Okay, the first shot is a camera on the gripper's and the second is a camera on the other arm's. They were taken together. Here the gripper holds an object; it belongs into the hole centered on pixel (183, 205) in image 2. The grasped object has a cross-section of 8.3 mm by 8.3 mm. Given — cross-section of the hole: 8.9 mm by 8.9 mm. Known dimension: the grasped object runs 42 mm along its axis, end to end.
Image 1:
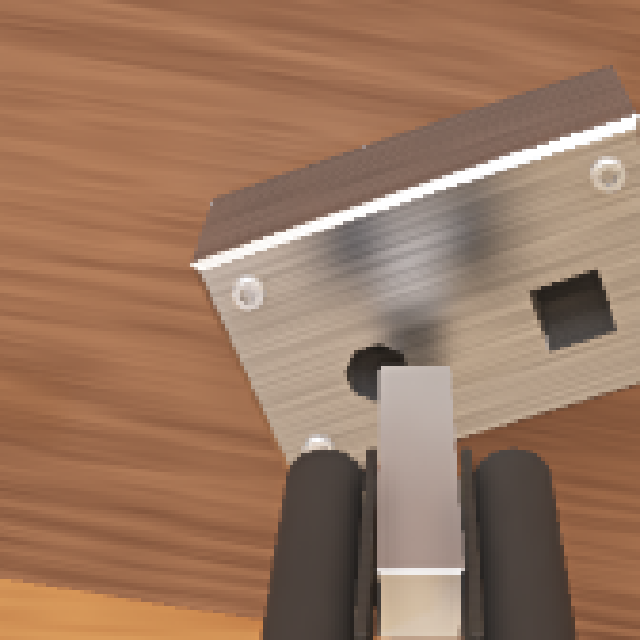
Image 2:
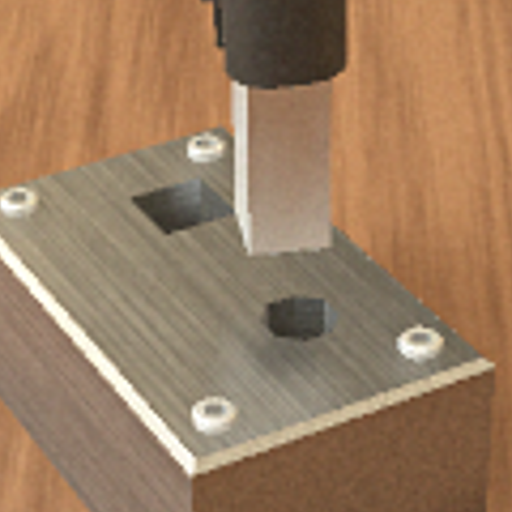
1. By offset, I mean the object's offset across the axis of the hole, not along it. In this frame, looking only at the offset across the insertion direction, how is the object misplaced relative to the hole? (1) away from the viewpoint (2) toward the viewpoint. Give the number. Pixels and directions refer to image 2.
2

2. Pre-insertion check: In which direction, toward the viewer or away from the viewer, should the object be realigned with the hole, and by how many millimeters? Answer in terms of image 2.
Away from the viewer, 18.1 mm

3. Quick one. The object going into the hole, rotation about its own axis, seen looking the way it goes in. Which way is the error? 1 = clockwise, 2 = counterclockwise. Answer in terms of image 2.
1

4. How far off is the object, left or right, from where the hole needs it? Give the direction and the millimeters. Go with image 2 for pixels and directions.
10.5 mm right

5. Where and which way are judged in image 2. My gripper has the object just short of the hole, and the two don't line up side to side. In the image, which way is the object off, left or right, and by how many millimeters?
Right, 10.5 mm
